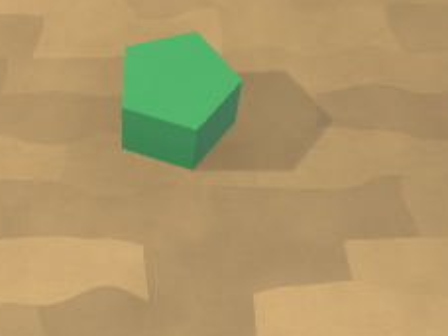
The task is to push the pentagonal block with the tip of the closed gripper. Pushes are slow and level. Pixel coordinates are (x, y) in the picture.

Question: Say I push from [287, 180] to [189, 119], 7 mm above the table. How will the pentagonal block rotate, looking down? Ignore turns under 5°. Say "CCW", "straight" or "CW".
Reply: straight
